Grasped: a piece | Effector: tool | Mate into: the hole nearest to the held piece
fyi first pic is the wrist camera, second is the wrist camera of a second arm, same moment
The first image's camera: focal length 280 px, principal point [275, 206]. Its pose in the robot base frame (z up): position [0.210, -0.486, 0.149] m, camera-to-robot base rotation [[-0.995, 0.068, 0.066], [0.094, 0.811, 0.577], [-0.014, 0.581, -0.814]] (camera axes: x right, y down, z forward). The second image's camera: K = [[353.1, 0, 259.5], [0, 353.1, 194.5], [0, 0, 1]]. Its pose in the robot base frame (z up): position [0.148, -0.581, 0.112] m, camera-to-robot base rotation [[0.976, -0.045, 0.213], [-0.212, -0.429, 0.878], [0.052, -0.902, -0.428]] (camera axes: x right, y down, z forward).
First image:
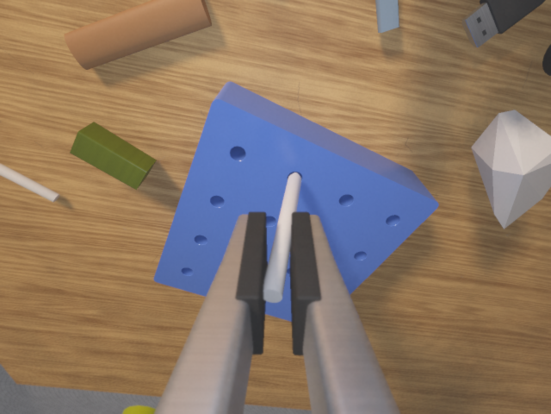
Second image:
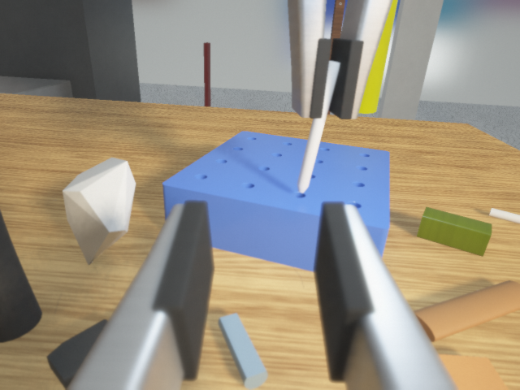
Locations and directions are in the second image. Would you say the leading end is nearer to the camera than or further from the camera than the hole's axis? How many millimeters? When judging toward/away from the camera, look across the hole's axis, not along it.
3 mm nearer
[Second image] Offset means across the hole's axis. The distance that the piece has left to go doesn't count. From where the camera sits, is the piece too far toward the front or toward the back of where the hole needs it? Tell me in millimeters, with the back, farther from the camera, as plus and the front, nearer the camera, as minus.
-3 mm
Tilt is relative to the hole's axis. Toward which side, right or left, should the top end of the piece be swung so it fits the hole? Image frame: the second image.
left
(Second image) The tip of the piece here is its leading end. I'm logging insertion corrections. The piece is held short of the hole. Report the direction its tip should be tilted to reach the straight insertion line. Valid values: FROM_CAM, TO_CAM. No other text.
FROM_CAM
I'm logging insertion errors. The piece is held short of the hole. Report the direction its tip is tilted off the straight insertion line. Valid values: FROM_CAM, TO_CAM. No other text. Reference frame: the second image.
TO_CAM
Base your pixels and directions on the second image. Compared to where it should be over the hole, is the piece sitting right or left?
right
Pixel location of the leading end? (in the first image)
[295, 175]
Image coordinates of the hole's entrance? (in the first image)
[295, 178]
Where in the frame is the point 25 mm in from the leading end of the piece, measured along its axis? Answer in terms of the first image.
[289, 208]
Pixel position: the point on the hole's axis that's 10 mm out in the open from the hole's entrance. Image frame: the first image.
[295, 189]
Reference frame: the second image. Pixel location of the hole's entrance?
[298, 194]
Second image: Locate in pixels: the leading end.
[300, 191]
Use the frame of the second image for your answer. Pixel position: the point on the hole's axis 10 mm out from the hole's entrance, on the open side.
[300, 177]
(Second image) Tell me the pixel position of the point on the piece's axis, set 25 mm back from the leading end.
[312, 145]
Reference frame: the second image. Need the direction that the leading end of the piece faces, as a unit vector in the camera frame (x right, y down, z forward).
[-0.19, 0.91, 0.37]
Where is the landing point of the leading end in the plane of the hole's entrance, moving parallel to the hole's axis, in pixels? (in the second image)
[300, 197]
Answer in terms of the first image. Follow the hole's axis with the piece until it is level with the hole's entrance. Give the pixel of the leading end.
[295, 171]
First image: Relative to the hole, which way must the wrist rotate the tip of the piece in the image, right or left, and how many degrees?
Left, 9 degrees
